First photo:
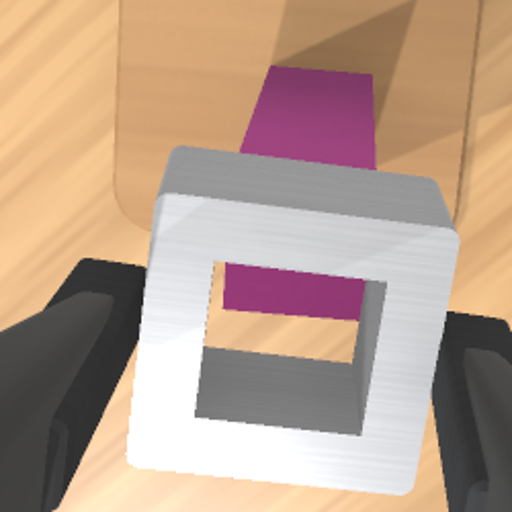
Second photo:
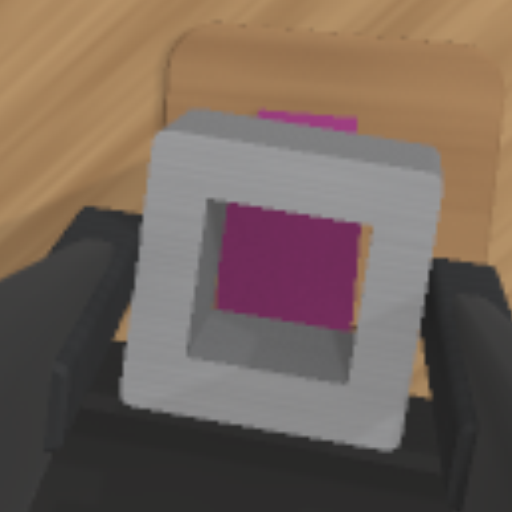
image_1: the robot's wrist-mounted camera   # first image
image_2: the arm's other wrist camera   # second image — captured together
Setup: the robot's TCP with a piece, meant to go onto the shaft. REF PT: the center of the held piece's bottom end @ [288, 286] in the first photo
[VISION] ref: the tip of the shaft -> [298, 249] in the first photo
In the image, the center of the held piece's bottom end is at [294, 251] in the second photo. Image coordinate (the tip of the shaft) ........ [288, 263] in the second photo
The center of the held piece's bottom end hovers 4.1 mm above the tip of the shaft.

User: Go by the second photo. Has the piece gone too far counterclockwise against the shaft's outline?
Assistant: No

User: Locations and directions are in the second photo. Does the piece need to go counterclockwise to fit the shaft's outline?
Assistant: Yes

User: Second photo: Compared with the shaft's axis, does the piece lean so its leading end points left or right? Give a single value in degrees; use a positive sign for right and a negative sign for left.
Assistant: 3.7

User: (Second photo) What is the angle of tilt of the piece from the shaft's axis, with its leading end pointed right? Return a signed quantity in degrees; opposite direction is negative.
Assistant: 3.7

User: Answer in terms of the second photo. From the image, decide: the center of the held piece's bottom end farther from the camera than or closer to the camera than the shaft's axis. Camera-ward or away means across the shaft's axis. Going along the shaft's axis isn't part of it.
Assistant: Closer

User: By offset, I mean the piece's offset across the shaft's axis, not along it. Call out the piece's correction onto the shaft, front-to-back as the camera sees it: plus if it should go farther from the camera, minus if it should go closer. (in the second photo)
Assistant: +2.6 mm

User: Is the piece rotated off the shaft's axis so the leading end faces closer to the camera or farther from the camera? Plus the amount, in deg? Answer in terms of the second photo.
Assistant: Farther, 0.5°

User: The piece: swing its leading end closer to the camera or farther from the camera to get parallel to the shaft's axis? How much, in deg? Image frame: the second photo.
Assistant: Closer, 0.5°
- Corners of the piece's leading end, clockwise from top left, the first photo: [170, 142], [440, 177], [397, 418], [142, 389]
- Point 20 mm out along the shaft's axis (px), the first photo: [287, 326]
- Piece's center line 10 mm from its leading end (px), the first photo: [289, 327]
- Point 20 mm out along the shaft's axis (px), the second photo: [278, 324]
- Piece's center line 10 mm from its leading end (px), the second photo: [284, 277]
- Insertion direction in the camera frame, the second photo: [0.01, -0.16, 0.99]
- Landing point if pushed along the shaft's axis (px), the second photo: [296, 240]
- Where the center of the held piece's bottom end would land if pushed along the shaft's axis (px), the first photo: [290, 271]
